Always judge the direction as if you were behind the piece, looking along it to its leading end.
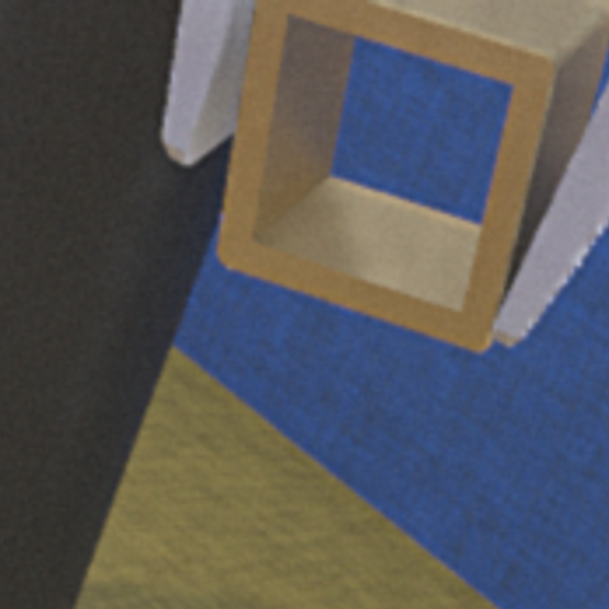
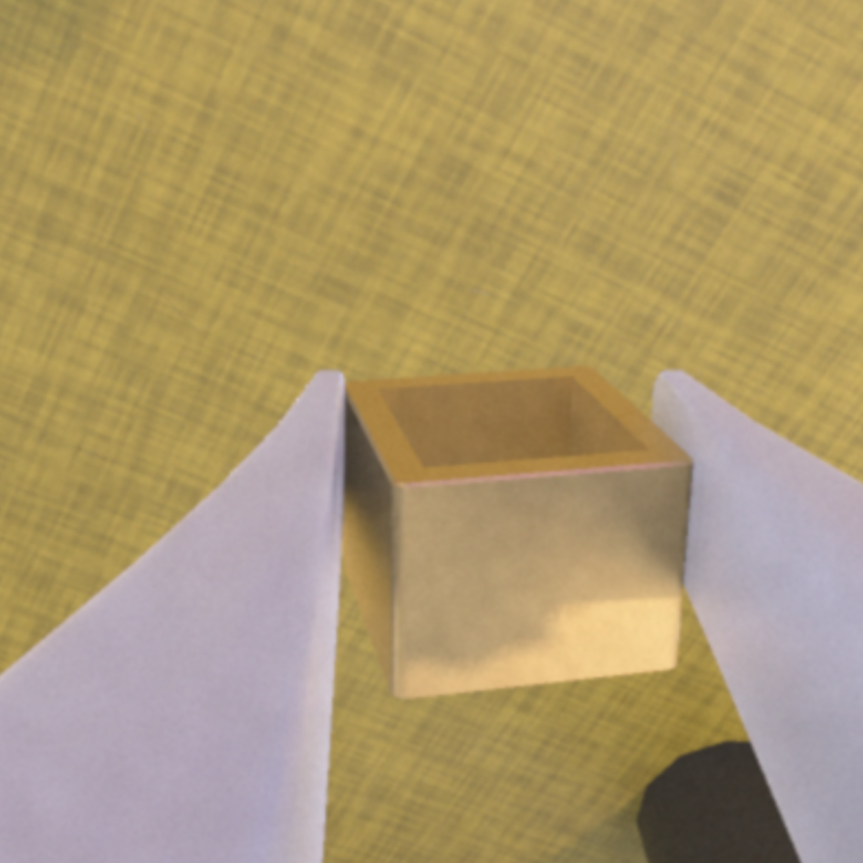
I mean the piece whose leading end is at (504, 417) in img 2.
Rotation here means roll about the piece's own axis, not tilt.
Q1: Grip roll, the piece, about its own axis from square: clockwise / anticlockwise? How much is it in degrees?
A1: Clockwise, 11 degrees

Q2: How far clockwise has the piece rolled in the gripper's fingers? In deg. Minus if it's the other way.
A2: 11
